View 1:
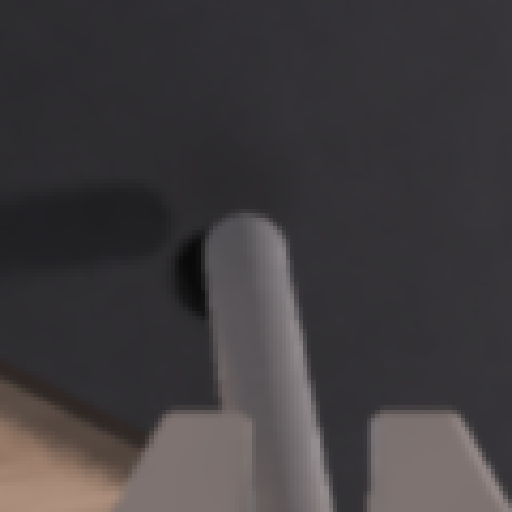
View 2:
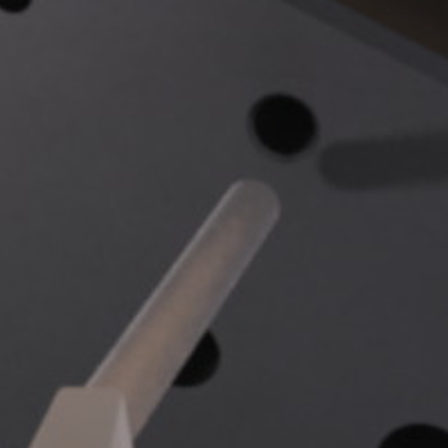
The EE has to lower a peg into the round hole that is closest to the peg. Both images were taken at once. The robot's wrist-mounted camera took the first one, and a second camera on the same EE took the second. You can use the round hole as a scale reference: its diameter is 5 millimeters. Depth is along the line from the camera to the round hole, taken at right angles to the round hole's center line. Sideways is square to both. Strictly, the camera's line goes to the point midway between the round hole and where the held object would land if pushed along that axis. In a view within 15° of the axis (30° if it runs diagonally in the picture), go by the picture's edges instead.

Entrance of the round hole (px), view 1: (218, 279)
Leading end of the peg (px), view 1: (244, 250)
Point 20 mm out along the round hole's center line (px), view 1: (219, 384)
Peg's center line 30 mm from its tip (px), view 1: (274, 453)
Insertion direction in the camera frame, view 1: [-0.02, -0.36, 0.93]
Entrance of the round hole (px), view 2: (283, 128)
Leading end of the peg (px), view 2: (254, 203)
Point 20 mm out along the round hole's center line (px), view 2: (233, 229)
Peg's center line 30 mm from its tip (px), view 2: (147, 358)
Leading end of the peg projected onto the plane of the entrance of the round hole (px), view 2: (270, 168)
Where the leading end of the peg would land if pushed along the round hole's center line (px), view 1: (243, 217)
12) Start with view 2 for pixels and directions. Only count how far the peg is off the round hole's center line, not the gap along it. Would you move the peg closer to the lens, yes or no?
Yes
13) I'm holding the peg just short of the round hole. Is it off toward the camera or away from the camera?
It's off away from the camera.
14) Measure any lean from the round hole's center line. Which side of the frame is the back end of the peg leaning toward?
Left
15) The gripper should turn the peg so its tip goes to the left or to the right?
So the tip goes to the left.
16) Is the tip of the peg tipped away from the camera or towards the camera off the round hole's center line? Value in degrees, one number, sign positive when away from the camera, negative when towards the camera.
2
